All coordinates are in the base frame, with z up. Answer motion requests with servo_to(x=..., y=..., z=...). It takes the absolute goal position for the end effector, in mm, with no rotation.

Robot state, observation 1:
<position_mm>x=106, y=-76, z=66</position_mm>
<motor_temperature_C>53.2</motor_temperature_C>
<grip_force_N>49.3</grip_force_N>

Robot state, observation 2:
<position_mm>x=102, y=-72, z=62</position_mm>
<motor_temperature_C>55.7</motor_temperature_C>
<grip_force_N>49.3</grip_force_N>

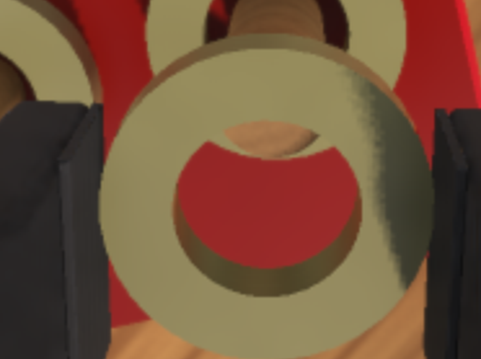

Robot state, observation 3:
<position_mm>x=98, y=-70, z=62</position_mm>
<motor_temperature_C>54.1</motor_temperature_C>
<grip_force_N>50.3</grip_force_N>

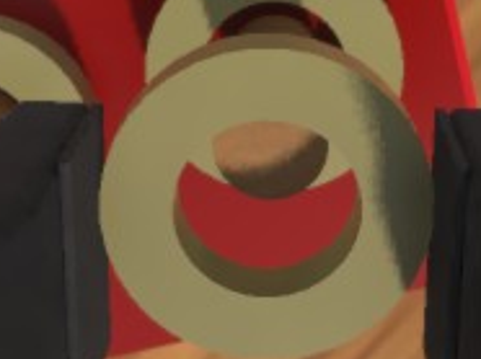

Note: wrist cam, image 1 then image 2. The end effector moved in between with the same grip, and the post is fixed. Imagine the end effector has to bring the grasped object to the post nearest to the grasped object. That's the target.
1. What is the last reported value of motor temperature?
54.1 C
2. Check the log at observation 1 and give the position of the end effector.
x=106, y=-76, z=66
